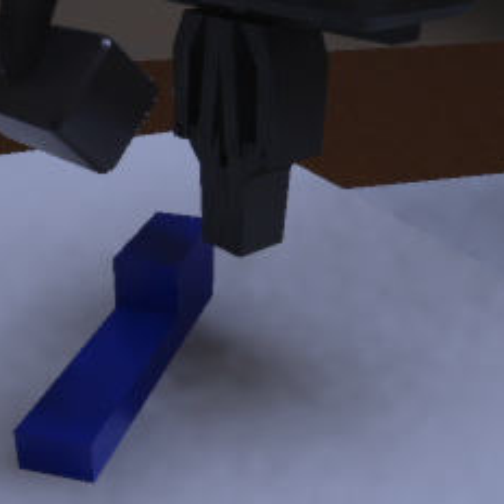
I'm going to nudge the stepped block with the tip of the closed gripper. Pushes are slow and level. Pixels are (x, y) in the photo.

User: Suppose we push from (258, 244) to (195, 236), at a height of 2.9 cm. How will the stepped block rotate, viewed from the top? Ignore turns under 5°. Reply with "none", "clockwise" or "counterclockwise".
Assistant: counterclockwise

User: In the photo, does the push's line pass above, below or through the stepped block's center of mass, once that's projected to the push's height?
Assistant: Above it
